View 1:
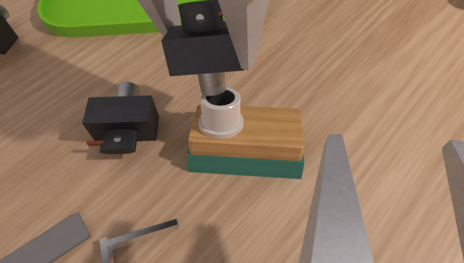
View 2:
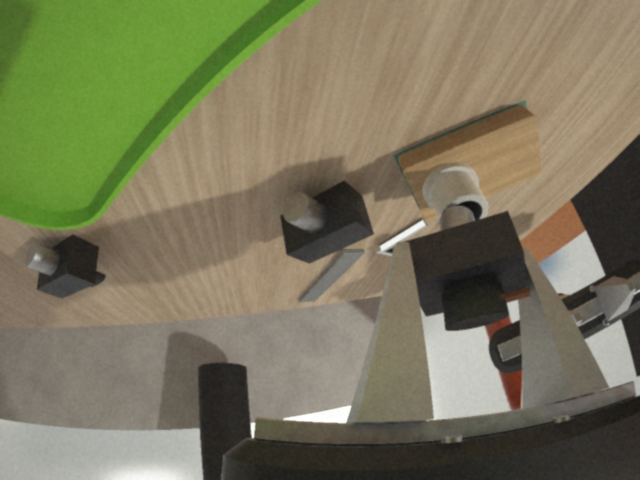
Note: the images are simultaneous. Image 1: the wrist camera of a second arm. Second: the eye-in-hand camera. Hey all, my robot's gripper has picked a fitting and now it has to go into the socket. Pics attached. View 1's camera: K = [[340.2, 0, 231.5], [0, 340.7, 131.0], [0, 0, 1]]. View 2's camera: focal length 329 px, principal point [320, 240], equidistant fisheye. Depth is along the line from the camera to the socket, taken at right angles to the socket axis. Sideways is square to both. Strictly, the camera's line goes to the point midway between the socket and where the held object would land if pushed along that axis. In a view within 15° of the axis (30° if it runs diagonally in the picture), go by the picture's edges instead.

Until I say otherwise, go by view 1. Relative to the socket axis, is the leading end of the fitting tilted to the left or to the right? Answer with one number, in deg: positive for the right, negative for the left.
7

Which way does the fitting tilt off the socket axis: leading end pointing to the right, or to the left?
right

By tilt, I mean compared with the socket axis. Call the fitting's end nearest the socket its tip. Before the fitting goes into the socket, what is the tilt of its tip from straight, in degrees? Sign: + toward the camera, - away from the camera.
+7°

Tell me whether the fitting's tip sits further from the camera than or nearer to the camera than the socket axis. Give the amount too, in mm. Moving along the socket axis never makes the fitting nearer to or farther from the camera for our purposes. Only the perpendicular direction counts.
further, 3.3 mm
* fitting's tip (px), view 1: [213, 90]
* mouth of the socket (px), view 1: [220, 97]
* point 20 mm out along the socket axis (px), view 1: [219, 63]
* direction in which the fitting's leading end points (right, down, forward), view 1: [0.12, 0.82, 0.55]
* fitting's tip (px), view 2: [456, 218]
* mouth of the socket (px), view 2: [464, 215]
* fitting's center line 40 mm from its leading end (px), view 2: [474, 306]
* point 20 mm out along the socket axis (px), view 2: [482, 254]
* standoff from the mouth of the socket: 2.4 mm
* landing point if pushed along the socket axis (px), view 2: [454, 214]
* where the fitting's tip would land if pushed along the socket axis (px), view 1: [213, 93]

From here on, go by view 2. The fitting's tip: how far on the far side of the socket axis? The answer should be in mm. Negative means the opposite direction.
-3.1

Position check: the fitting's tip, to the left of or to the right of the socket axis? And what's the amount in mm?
left, 3.6 mm

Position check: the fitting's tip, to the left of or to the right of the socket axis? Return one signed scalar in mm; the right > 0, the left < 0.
-3.6
